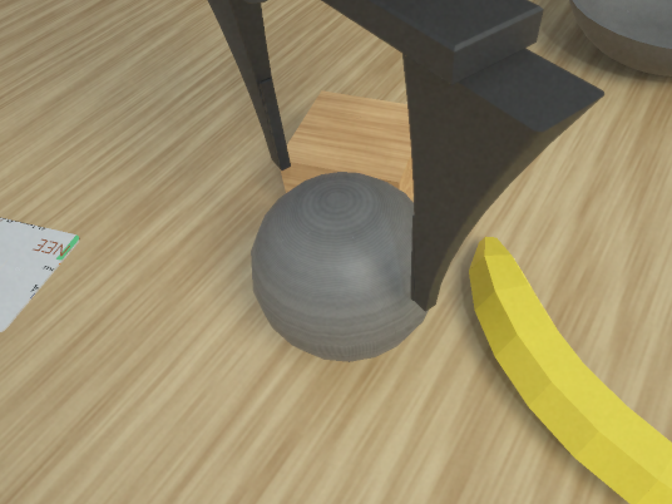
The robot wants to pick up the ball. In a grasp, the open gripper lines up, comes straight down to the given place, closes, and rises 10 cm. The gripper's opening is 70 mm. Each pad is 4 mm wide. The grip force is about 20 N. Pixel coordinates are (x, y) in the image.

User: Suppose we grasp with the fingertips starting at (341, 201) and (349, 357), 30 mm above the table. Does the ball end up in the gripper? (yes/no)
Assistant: yes
